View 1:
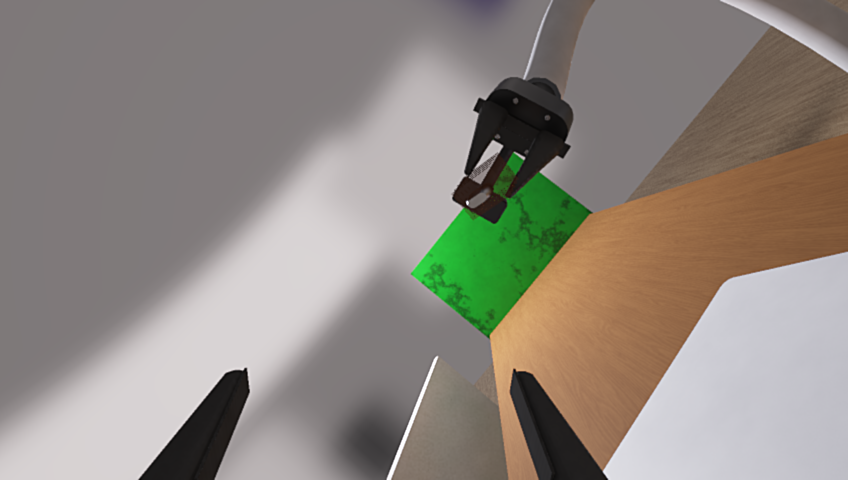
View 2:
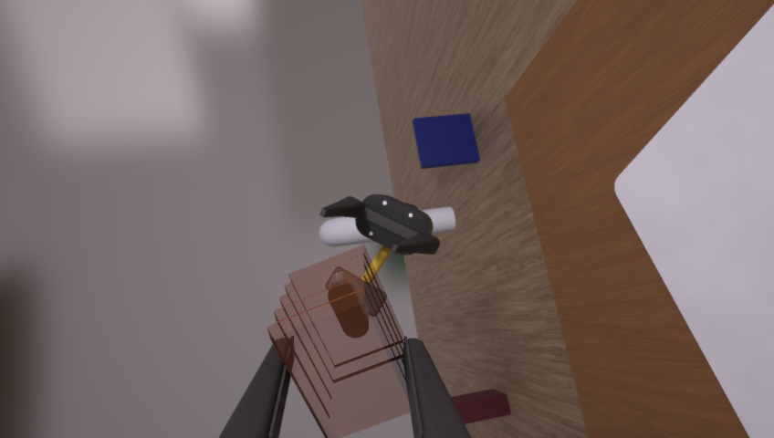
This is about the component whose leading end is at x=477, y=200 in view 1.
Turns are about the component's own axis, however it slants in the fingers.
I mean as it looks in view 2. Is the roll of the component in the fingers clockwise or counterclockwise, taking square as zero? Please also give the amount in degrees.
24° counterclockwise

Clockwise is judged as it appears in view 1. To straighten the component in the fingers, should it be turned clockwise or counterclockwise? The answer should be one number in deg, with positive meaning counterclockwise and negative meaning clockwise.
24
